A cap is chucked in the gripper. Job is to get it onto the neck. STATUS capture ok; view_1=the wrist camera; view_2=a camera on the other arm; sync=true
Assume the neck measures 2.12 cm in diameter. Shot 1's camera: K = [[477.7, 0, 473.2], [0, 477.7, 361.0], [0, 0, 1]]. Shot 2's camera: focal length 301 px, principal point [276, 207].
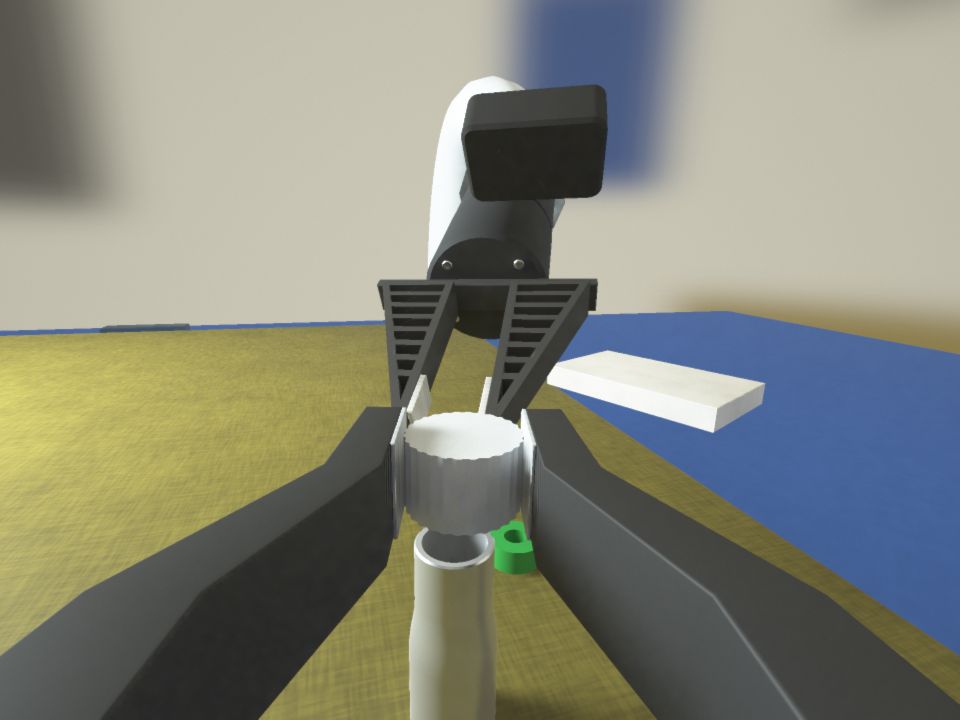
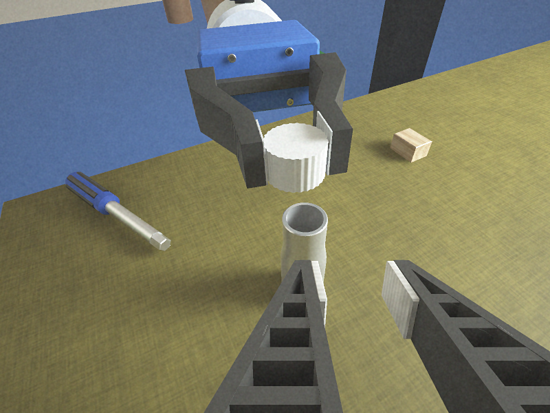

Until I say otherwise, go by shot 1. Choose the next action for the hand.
Shift the cap 1.9 mm to the left and 11.3 mm further from the camera. Then push it straight on.
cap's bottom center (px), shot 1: [462, 501]
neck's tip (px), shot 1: [454, 541]
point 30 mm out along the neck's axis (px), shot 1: [455, 434]
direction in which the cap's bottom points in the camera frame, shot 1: [-0.02, 0.97, 0.25]
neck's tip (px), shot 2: [304, 217]
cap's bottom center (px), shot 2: [295, 172]
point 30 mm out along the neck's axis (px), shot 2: [306, 166]
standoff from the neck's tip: 18.4 mm
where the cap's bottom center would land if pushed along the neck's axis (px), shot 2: [294, 202]
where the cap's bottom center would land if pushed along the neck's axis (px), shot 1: [461, 570]
